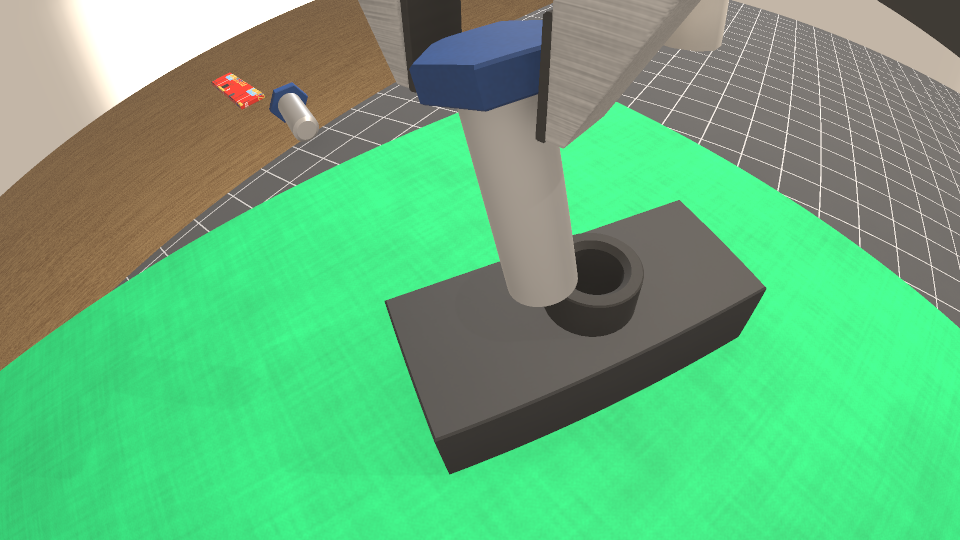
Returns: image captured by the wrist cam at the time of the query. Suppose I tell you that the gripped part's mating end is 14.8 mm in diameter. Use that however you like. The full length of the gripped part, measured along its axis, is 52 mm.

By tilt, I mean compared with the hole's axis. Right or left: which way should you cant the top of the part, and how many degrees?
Right, 10 degrees
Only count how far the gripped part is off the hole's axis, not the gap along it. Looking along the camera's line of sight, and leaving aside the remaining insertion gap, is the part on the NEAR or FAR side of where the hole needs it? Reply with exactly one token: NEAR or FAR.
NEAR
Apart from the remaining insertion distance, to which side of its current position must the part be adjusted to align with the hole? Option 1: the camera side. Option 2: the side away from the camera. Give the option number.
2
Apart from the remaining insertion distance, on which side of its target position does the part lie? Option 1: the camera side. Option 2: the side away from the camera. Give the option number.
1
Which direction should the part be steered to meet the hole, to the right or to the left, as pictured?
It should be steered to the right.
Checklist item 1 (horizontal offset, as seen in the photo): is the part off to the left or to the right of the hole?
Left
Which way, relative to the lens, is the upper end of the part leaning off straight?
Away from the lens
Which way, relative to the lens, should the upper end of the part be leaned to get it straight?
Toward the lens
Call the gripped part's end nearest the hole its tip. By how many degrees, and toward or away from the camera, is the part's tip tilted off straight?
3 degrees, toward the camera.
